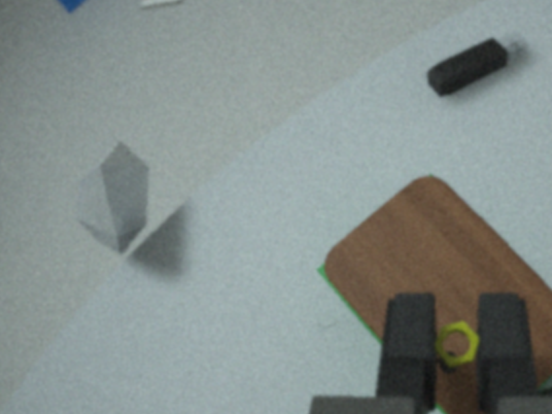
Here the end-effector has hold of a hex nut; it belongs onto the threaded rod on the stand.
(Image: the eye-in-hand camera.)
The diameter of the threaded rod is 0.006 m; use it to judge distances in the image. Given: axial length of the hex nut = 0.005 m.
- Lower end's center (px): (456, 346)
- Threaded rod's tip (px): (447, 360)
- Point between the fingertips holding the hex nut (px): (456, 323)
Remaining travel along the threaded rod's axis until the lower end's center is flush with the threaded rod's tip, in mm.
Can't tell exactly from nearly end-on: probably 2 to 15 mm. A side view would help.
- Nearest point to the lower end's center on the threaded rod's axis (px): (446, 356)
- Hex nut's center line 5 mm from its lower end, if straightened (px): (456, 343)
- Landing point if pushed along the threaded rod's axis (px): (456, 351)
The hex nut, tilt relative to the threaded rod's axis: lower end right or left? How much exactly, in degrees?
0 degrees
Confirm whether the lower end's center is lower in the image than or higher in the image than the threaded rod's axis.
Higher
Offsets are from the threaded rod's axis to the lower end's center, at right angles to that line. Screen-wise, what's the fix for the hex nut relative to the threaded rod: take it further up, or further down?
Take it further down on the screen.
